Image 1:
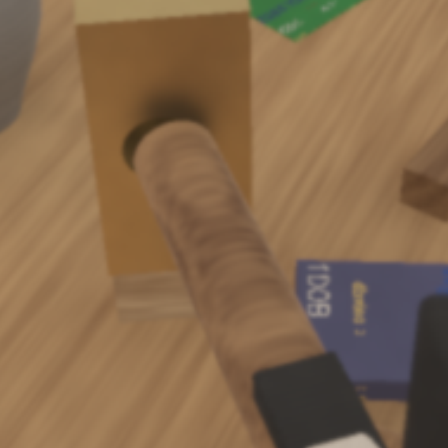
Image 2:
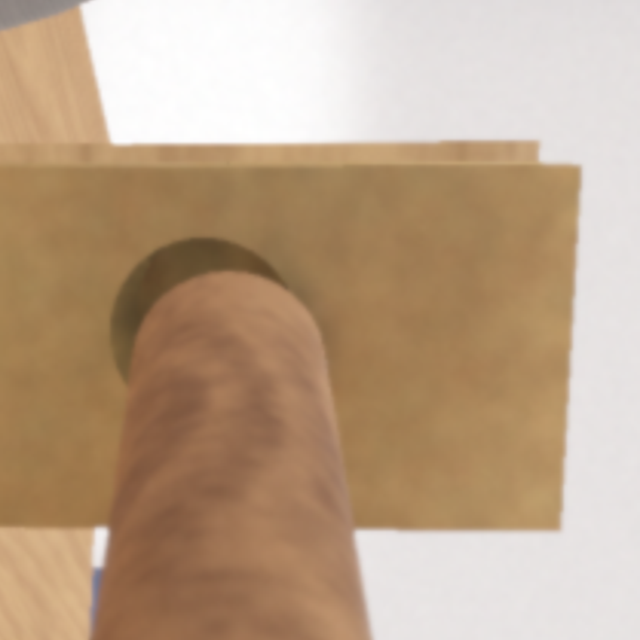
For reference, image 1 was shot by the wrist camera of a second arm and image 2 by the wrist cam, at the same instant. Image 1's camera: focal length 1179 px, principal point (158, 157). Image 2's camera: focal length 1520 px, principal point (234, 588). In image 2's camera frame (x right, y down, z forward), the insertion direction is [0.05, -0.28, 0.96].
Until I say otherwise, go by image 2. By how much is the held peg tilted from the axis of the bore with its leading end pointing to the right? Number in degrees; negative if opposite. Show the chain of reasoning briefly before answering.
Leading end at (228, 364)
50 mm back along its center line: (231, 597)
If it were straight, that would be at (190, 456)
The difference has a component of 39.3 px to the right
At about 13.39 px/mm, that's 39.3 / 13.39 = 2.9 mm
Its back end leans asin(2.9 / 50) = 3° that way, so its leading end points to the left
Answer: -3
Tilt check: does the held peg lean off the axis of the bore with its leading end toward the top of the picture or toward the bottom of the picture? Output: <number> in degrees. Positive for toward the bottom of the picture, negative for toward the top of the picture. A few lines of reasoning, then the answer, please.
Leading end at (228, 364)
50 mm back along its center line: (231, 597)
If it were straight, that would be at (190, 456)
The difference has a component of 144.4 px toward the bottom of the picture
At about 12.97 px/mm, that's 144.4 / 12.97 = 11.1 mm
Its back end leans asin(11.1 / 50) = 13° that way, so its leading end points toward the top of the picture
Answer: -13
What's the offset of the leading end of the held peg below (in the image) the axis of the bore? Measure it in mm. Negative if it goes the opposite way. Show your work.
Leading end at (228, 364), bore at (204, 334)
Gap along the axis ≈ 5.9 mm
Pushed straight in, it lands at (231, 357)
Its miss has a component of 22.7 px toward the bottom of the picture
Scale that way ≈ 9.24 px/mm
Offset = 22.7 / 9.24 = 2.5 mm
Answer: +2.5
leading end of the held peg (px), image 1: (174, 155)
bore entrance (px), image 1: (163, 149)
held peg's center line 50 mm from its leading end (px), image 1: (241, 295)
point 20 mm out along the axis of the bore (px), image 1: (168, 205)
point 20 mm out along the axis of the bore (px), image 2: (189, 358)
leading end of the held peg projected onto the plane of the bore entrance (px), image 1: (172, 139)
